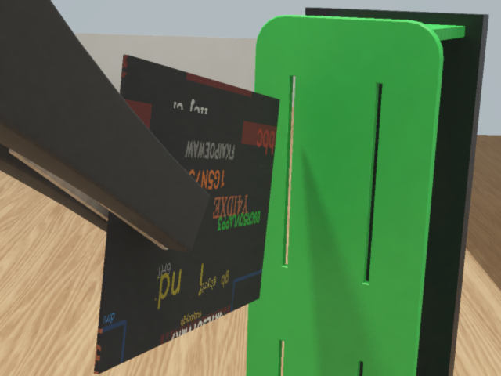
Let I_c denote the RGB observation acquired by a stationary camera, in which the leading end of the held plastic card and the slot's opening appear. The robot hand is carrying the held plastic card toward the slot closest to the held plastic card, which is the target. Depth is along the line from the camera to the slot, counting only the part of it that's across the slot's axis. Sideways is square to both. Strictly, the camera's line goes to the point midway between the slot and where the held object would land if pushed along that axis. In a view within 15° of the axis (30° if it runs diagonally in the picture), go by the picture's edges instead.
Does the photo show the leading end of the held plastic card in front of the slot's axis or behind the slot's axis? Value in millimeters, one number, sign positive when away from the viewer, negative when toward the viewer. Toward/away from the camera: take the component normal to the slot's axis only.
+2.6

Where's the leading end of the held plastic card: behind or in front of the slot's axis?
behind

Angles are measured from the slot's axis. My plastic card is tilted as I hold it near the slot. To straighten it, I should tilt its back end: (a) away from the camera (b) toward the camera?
a

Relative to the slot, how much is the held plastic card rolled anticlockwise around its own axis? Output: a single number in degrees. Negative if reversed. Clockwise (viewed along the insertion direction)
+0.7
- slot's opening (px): (288, 174)
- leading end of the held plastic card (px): (268, 199)
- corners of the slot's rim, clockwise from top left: (289, 78), (294, 79), (287, 264), (282, 263)
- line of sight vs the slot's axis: 28.8°
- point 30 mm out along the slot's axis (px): (234, 196)
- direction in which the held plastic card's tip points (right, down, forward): [0.33, -0.02, 0.94]
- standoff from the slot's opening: 11.3 mm
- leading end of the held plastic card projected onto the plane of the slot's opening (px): (287, 191)
